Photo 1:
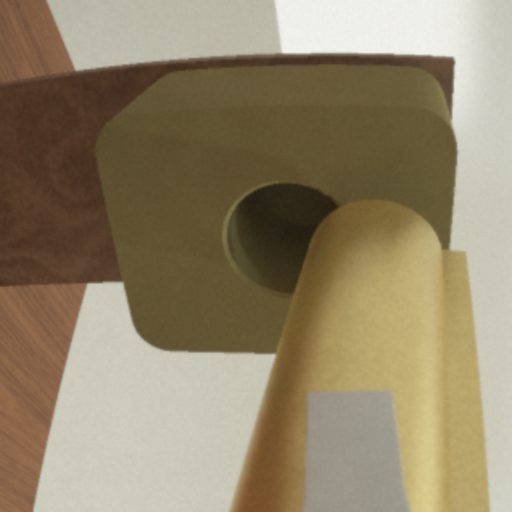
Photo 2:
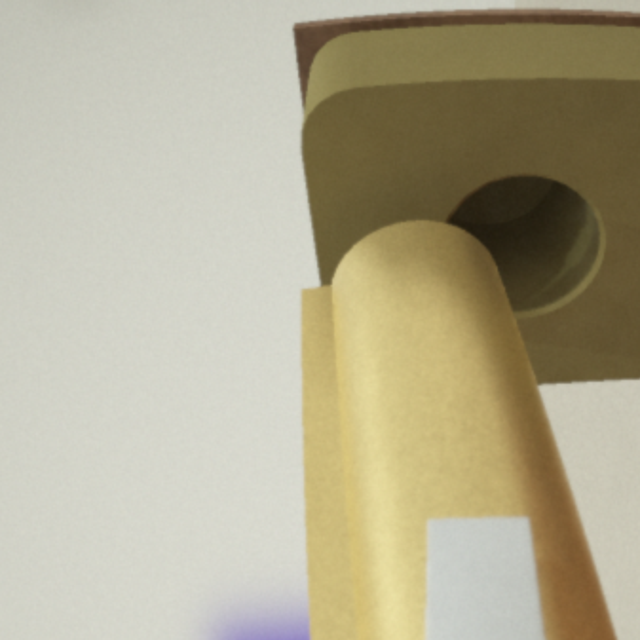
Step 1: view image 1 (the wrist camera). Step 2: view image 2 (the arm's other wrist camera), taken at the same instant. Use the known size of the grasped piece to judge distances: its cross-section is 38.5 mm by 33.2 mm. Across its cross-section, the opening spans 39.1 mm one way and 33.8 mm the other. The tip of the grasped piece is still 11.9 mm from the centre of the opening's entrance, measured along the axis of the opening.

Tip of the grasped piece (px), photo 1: (375, 261)
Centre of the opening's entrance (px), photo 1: (288, 242)
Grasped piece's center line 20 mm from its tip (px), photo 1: (370, 303)
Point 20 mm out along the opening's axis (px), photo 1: (277, 280)
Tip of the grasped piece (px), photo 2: (415, 293)
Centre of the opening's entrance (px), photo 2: (522, 249)
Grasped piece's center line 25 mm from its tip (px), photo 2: (431, 374)
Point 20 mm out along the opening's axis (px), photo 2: (541, 301)
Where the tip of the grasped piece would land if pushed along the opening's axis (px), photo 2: (411, 263)
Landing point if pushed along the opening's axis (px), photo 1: (376, 238)
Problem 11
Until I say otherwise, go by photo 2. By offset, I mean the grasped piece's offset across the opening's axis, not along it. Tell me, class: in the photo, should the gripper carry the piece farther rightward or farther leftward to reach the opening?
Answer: It should carry it farther rightward.
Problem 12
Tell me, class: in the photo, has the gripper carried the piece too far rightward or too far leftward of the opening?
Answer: It has carried it too far leftward.
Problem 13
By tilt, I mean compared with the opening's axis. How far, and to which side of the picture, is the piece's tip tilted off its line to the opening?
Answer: 2° to the left
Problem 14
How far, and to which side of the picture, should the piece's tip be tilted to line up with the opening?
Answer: 2° to the right
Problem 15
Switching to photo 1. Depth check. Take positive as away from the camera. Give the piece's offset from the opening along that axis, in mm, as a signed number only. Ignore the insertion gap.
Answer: -5.4
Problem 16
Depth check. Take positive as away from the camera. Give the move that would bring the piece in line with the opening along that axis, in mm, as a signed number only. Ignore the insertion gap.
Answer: +5.4
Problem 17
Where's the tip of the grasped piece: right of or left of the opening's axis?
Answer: Right
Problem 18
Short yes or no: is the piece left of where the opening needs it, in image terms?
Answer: No
